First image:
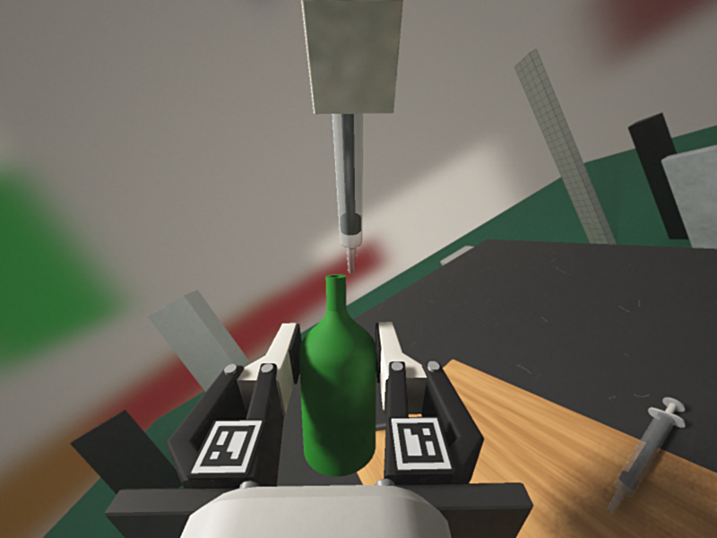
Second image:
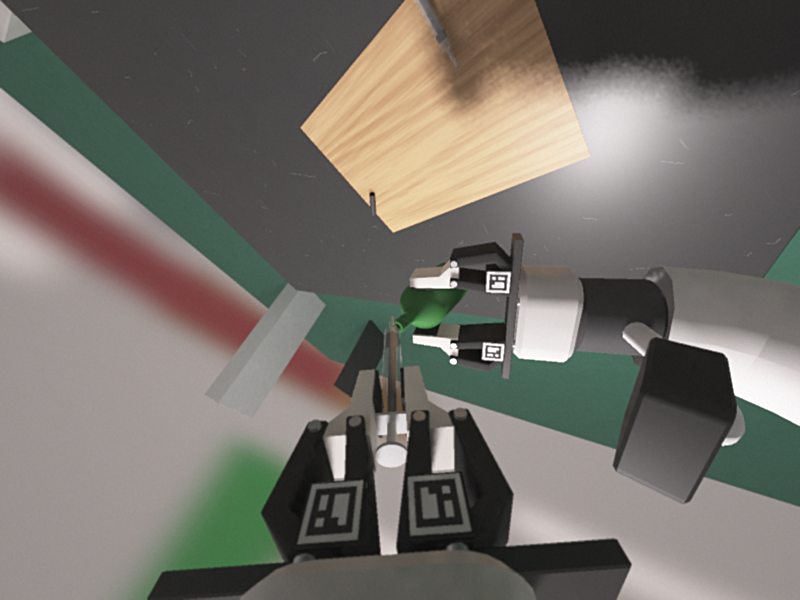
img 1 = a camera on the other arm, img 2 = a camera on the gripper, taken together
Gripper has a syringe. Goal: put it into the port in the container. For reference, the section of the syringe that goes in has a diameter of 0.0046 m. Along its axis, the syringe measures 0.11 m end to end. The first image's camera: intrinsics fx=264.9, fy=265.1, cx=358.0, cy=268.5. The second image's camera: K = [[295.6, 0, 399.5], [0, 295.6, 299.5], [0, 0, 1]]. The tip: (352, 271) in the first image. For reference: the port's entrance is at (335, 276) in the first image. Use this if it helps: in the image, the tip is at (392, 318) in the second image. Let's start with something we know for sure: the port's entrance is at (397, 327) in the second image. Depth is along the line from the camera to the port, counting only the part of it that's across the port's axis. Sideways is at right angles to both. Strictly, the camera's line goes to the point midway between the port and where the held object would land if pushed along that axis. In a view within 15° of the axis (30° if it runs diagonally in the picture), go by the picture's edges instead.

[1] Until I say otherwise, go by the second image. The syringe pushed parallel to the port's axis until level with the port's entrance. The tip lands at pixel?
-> (394, 317)

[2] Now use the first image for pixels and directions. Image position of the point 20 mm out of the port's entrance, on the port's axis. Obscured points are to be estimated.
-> (334, 236)

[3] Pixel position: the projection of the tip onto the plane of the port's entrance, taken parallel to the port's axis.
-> (352, 275)

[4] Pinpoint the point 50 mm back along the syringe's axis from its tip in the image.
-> (349, 175)

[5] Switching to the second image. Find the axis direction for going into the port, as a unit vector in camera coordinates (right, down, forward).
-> [0.52, -0.39, 0.76]

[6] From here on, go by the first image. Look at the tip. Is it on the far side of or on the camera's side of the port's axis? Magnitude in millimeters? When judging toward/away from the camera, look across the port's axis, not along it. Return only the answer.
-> Far side, 1.5 mm

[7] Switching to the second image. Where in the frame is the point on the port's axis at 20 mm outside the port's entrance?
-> (381, 341)

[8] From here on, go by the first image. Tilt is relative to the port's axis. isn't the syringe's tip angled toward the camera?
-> no

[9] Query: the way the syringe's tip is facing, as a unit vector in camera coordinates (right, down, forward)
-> [0.00, 0.74, 0.67]

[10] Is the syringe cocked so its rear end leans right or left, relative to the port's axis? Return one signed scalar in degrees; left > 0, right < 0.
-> 1

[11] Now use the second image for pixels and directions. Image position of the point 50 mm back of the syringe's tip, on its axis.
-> (392, 360)

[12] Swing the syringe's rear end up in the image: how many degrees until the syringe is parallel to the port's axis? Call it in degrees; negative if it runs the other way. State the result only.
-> 22

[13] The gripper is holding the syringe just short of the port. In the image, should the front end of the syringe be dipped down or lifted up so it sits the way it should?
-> down
